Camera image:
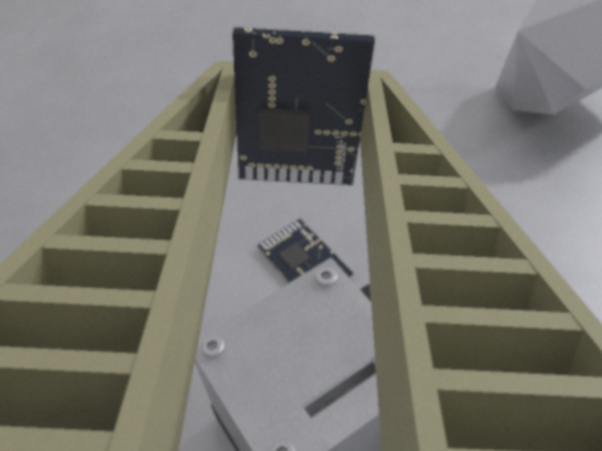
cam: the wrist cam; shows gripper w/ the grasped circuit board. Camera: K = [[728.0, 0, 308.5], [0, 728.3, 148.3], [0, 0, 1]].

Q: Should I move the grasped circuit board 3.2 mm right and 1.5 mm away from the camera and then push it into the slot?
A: No. Tilt the grasped circuit board's top 8° left and 6° away from the camera, pivoting on its lower end. Roll it 36° counterclockwise, as seen from its top. Then make that move, and slide it straight in.
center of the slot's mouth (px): [342, 387]
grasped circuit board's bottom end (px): [295, 179]
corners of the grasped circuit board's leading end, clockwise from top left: [239, 173], [352, 179], [353, 186], [238, 180]
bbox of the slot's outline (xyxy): [303, 359, 379, 416]
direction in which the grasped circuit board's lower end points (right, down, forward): [-0.05, 0.65, 0.76]
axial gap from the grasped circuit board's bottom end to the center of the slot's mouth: 83.1 mm
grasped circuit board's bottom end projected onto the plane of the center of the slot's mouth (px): [330, 394]
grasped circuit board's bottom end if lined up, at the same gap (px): [312, 171]
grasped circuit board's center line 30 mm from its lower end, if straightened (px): [274, 46]
